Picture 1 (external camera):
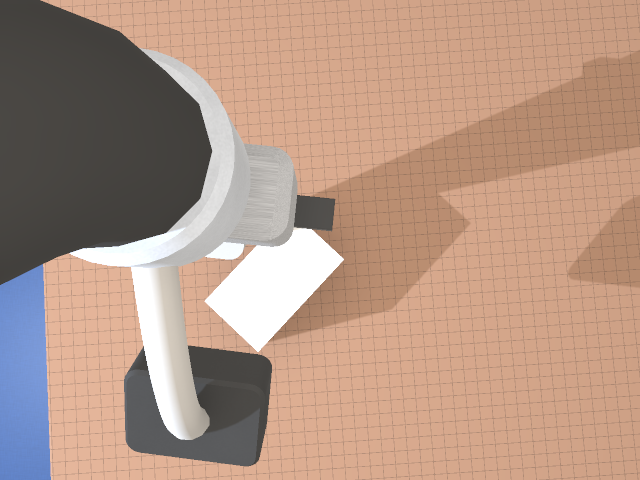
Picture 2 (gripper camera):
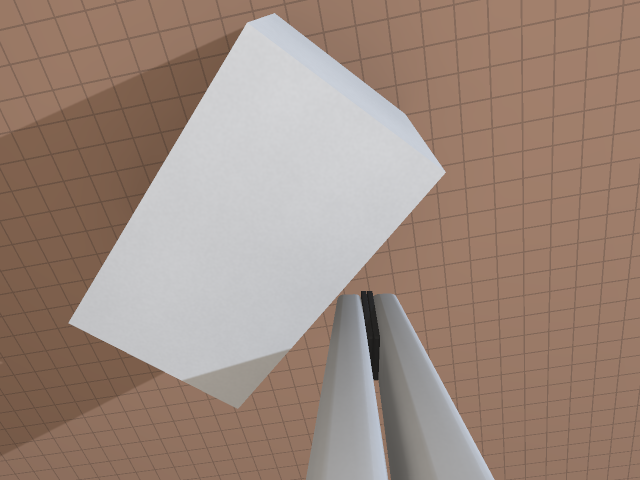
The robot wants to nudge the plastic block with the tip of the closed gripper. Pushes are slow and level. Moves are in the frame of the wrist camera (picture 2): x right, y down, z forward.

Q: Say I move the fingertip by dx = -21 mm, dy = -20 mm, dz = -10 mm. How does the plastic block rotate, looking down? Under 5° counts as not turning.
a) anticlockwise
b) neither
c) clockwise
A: b
